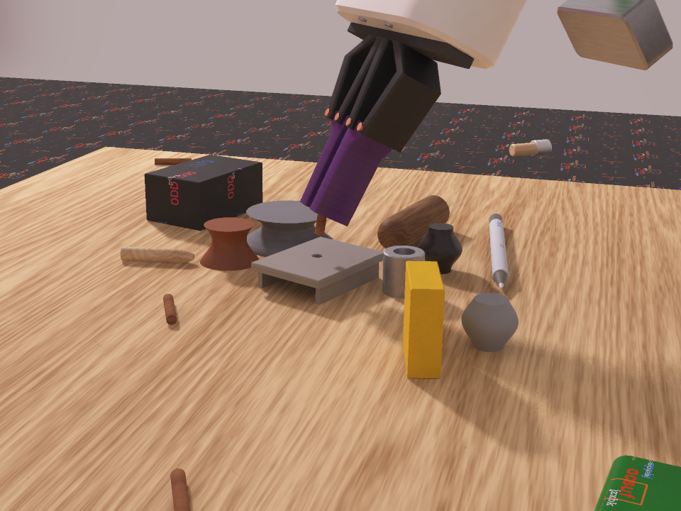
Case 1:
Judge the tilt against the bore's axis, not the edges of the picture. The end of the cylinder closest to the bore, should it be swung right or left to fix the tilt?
It should be swung right.
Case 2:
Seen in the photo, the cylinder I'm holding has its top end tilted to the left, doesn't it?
No
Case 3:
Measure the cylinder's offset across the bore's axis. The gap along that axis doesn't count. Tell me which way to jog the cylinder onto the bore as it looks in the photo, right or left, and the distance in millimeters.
Left, 1.0 millimeters
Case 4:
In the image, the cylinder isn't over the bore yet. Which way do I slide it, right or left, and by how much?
Left, 1.0 mm
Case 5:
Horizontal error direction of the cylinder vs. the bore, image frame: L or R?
R
